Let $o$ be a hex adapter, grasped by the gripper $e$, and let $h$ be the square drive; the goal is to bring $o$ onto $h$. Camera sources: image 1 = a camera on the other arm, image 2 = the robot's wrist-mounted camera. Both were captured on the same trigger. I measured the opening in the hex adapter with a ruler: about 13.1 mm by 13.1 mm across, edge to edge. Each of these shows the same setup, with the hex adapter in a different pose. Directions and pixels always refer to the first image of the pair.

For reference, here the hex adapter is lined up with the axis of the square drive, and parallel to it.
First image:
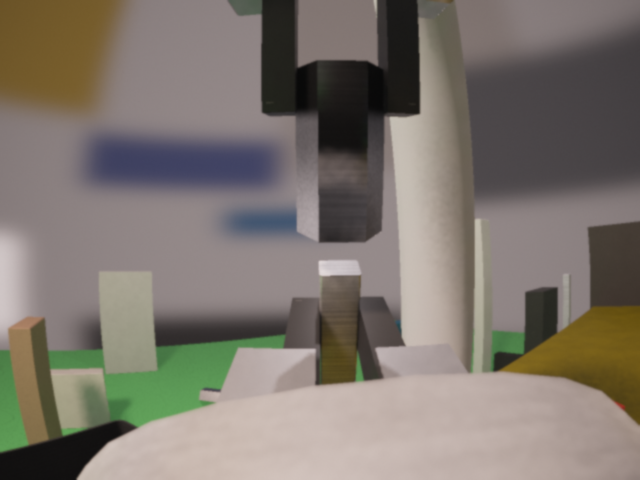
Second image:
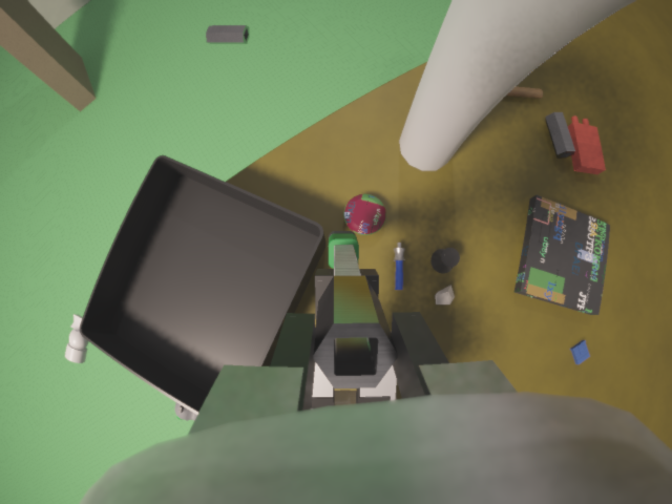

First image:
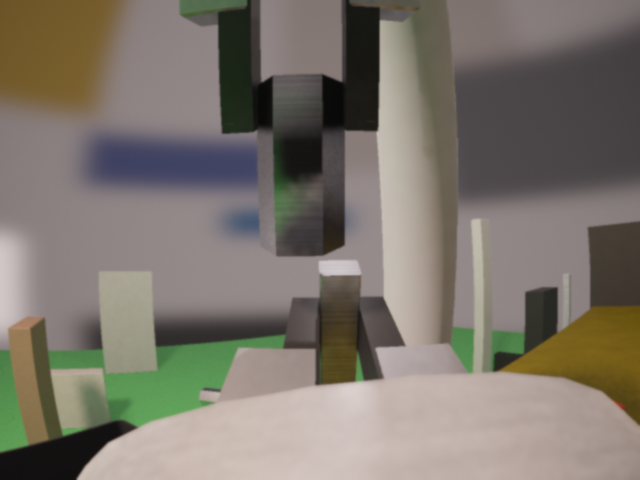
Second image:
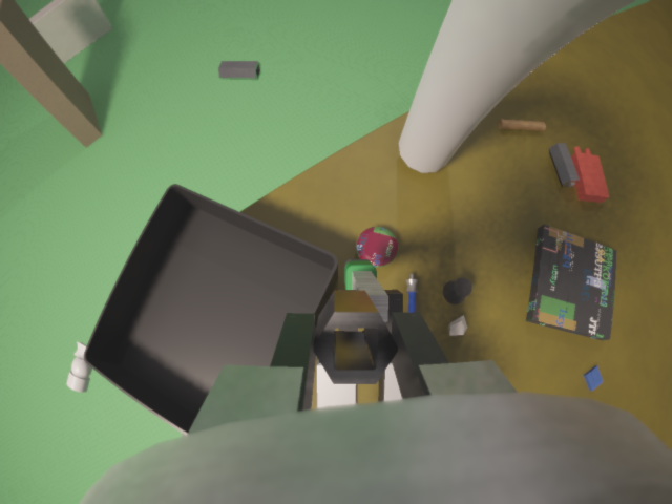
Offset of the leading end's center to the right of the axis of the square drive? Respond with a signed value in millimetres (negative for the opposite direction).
-11.5
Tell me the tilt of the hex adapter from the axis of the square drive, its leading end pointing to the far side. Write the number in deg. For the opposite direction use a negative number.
-4
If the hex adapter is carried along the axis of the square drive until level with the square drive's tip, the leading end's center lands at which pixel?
[302, 269]
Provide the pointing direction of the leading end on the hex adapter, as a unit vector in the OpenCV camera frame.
[0.01, 0.97, 0.22]

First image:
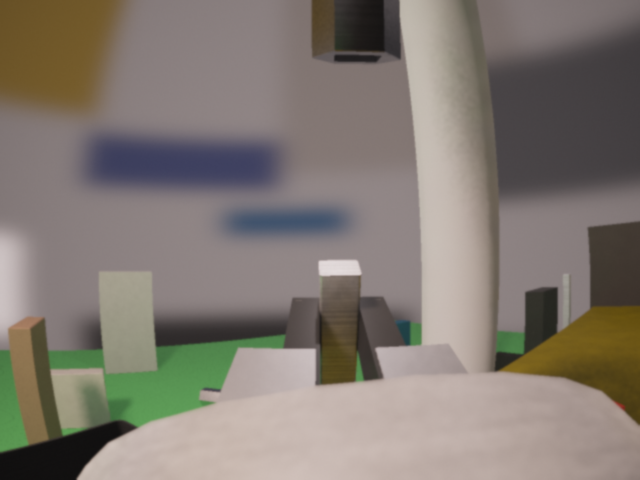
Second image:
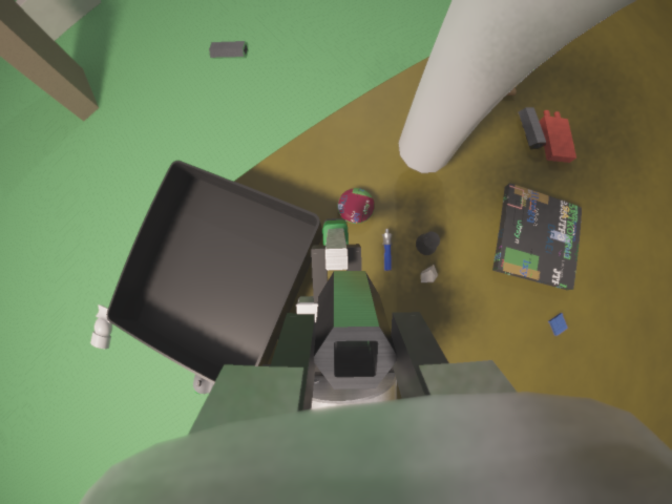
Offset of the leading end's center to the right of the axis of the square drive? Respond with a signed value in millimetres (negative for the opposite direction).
4.9
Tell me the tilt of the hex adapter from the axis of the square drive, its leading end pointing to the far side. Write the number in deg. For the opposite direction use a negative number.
4
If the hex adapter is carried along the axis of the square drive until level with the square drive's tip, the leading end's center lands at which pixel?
[354, 267]
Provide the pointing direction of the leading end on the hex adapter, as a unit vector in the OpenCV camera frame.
[0.01, 0.94, 0.34]

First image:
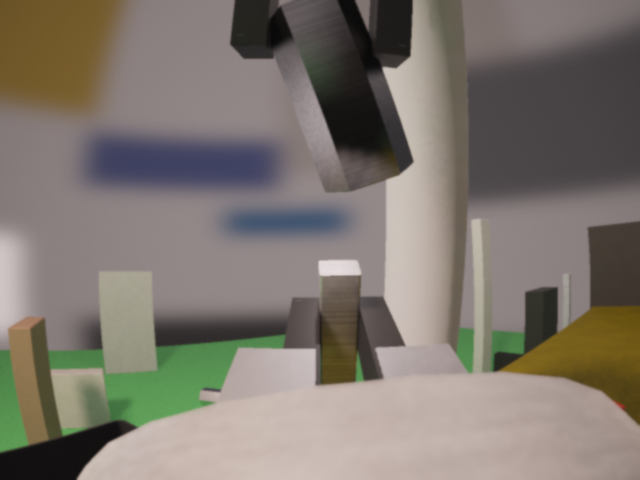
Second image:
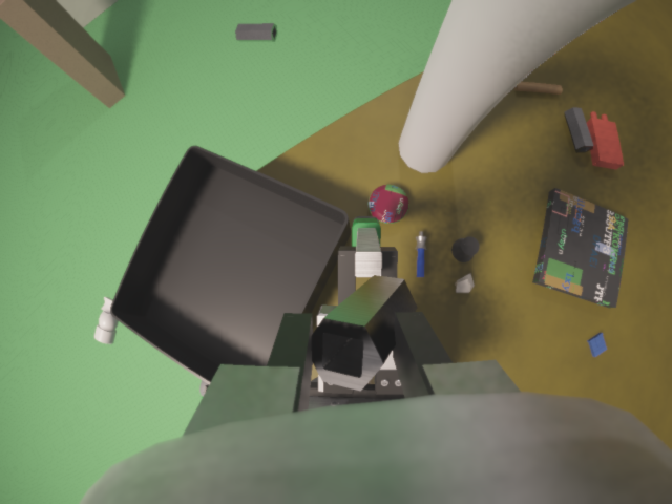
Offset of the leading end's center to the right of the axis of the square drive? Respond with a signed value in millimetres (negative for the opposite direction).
8.5
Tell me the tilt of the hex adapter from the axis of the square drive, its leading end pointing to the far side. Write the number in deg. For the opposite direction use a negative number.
2
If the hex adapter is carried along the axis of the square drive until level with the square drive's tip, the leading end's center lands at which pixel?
[367, 277]
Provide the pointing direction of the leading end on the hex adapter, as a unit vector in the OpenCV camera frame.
[0.34, 0.90, 0.27]

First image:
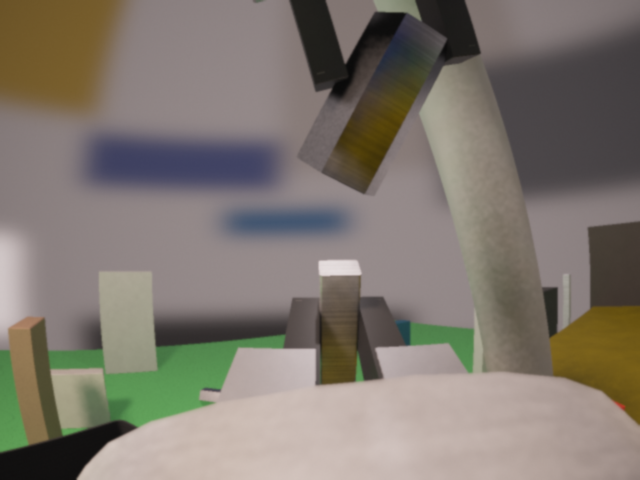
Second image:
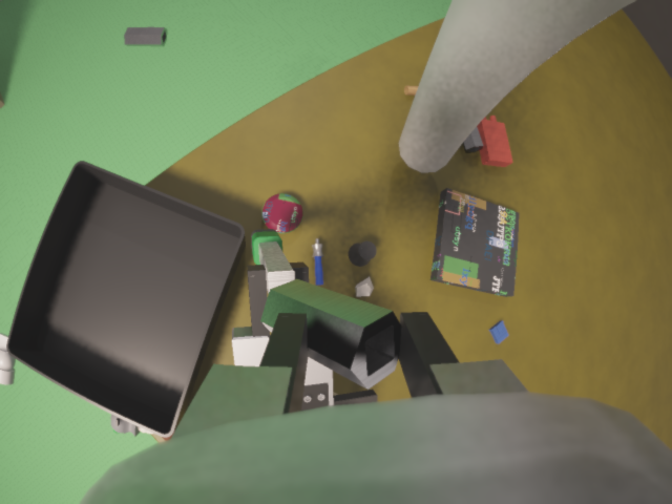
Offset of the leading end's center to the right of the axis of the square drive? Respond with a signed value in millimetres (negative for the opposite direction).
-1.1
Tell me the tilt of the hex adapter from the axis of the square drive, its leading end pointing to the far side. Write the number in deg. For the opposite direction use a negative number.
-2
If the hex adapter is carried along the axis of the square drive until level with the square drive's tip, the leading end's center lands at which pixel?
[335, 269]
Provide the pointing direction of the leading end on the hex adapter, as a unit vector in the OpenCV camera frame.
[-0.46, 0.86, 0.24]
